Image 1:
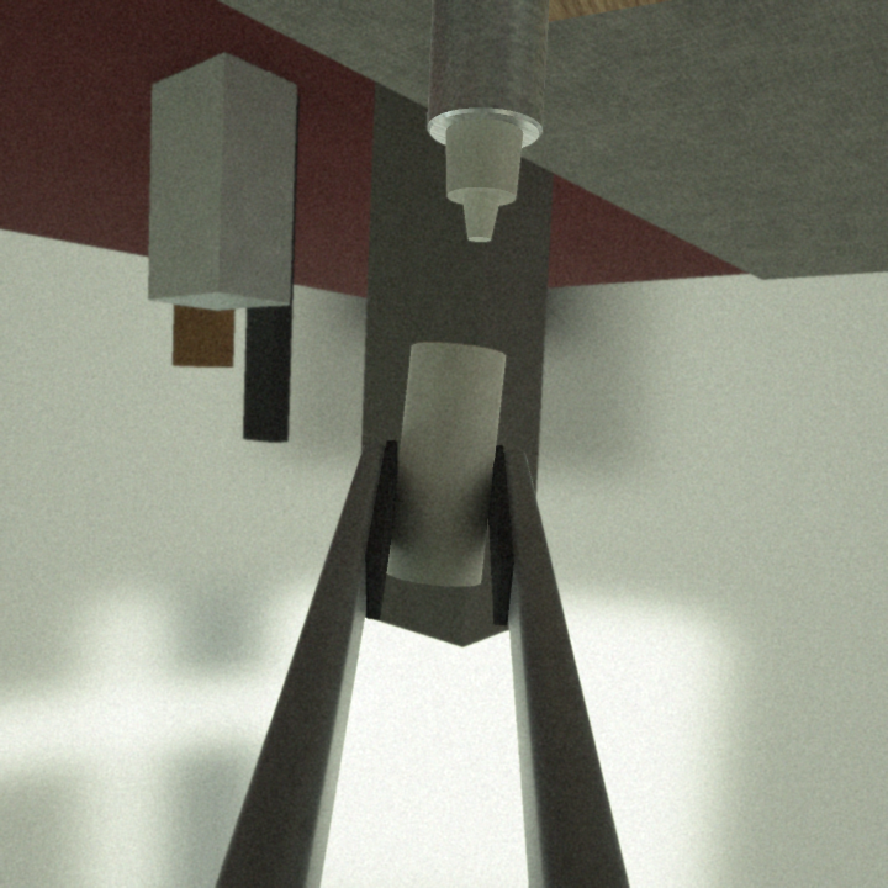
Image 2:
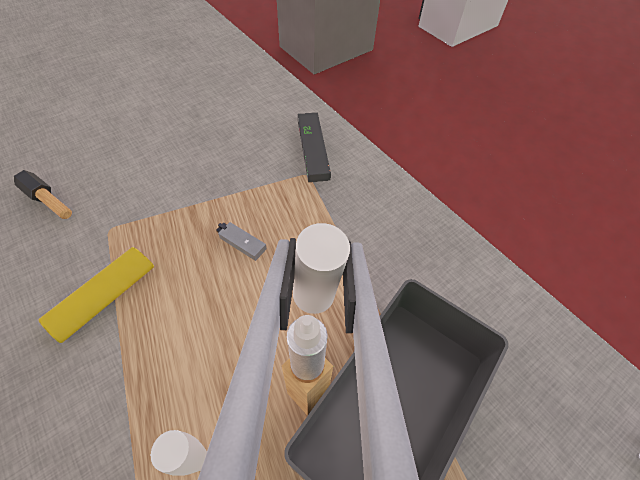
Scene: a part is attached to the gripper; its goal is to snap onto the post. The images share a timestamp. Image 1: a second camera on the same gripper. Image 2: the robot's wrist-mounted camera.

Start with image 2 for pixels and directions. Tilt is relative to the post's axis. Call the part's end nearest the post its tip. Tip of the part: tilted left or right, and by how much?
Left by 4°

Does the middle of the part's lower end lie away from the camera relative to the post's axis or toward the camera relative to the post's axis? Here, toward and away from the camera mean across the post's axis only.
Away

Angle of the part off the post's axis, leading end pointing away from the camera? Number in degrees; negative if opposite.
4

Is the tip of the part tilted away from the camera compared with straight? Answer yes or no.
yes

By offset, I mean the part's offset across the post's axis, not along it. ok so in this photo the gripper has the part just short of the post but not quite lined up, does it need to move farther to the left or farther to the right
farther to the left
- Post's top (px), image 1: (479, 239)
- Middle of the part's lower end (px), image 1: (458, 350)
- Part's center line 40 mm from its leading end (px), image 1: (437, 545)
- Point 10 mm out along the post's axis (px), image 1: (477, 291)
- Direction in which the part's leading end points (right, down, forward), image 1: [0.11, -0.99, 0.01]
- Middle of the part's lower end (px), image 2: (313, 293)
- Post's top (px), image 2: (306, 321)
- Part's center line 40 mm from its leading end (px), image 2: (321, 254)
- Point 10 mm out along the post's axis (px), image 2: (306, 313)
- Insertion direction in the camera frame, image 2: [-0.02, 0.56, 0.83]
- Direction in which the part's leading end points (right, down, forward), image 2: [-0.09, 0.49, 0.87]
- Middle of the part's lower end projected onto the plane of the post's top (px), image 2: (313, 312)
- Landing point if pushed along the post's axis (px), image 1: (463, 244)

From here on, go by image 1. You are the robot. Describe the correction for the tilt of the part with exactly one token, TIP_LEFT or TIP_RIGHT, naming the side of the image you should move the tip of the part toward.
TIP_LEFT

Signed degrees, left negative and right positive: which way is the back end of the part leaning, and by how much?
-4°
